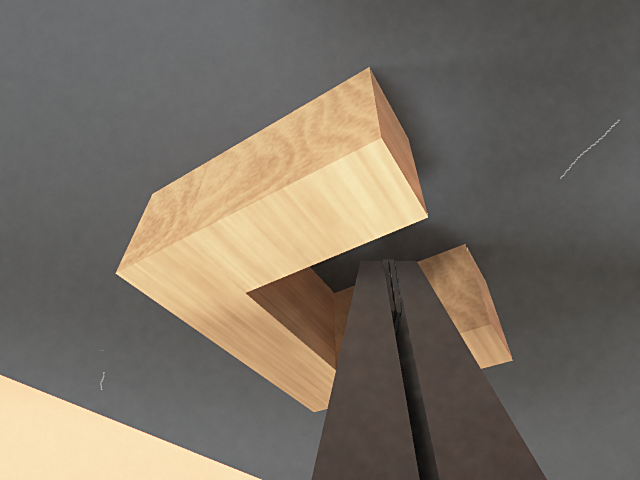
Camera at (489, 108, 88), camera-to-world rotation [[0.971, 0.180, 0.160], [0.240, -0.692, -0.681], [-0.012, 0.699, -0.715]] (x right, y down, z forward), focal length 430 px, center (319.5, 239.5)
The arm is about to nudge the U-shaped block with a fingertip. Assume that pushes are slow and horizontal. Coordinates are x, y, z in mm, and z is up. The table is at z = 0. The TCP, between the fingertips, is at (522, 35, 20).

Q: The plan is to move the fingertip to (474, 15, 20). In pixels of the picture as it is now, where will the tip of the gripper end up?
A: (179, 293)

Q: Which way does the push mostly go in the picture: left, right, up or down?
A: left

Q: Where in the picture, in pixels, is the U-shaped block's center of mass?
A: (318, 285)

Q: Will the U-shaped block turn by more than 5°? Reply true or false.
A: true

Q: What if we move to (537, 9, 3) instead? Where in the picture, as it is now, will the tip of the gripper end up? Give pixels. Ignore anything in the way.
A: (397, 296)

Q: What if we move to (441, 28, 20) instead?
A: (27, 234)
